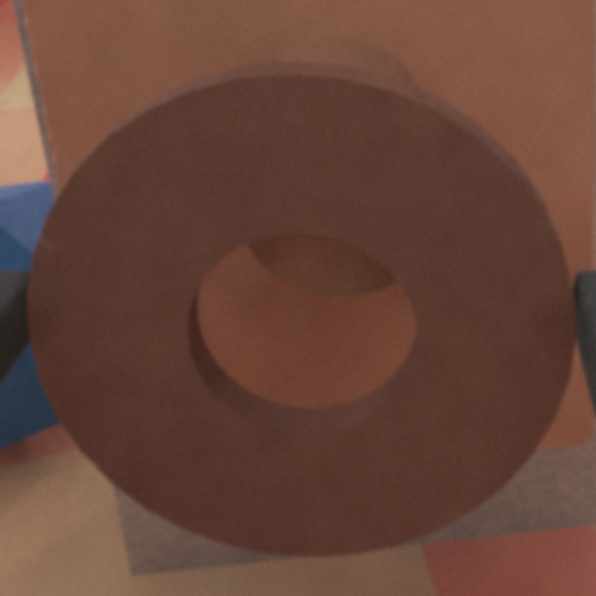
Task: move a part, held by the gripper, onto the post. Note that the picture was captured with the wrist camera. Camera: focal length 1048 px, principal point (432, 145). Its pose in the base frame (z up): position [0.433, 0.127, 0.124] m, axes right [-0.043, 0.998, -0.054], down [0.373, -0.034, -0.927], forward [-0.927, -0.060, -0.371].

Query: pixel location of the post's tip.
(343, 205)

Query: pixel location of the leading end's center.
(307, 314)

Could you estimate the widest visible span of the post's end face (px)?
210 px

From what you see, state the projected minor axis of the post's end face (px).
190 px

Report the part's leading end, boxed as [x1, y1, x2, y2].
[43, 63, 569, 525]

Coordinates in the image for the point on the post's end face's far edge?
(342, 297)

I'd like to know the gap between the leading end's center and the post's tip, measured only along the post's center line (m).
0.0046 m

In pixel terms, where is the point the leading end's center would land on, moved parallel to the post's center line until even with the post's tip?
(308, 293)

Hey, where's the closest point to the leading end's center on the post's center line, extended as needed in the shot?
(343, 223)

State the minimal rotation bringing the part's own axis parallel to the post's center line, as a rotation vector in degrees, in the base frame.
[0, 2, 5]

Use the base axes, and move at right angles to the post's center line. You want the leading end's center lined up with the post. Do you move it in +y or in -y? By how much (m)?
+y, 0.0048 m

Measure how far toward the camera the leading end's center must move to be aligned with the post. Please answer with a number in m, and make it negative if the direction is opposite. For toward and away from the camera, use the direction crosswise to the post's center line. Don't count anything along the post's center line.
0.0109

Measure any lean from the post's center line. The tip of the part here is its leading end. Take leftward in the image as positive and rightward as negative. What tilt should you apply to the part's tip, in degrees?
5°

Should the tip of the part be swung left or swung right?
It should be swung left.

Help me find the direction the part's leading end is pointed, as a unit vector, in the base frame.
[-1.00, -0.04, -0.03]

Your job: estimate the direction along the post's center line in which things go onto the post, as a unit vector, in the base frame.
[-0.99, -0.14, 0.00]
